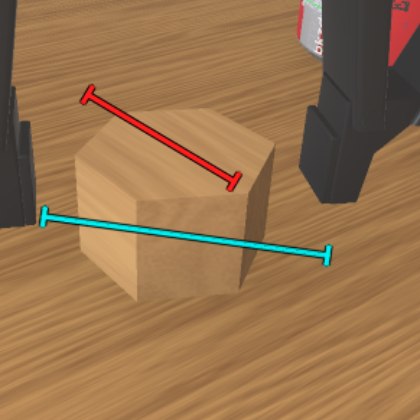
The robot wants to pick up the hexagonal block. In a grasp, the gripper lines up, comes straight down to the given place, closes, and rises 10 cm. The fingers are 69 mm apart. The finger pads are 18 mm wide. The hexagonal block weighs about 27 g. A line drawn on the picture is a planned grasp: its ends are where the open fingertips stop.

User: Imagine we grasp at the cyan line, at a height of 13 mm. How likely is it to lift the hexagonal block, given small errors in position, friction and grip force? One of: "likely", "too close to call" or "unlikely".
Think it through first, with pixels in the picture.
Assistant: Open fingertips: (43, 216) and (327, 255)
Way in: clear.
The fingers overlap it by 16 mm from their tips.
Width at the pads: 43 mm
Once gripped, the pads press on it head-on.
Weight: about 27 g
Center of mass: (175, 198), 13 mm horizontally from the middle of where it's gripped
The pads can hold that.
Answer: likely
